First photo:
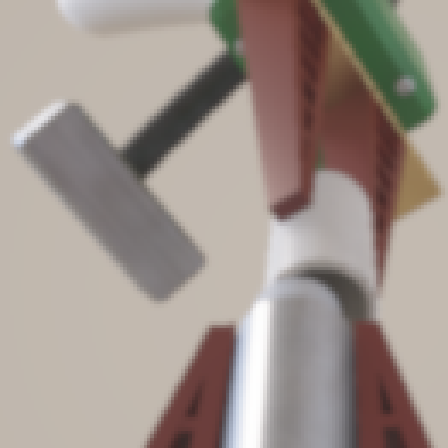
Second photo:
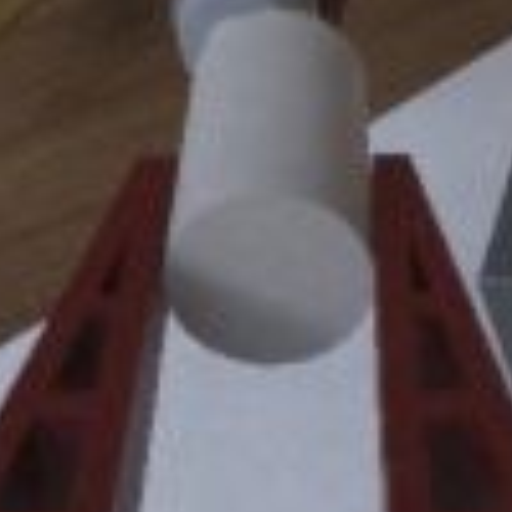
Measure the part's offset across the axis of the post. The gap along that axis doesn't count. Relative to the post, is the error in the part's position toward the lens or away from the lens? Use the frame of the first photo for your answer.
Away from the lens
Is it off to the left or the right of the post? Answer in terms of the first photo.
right
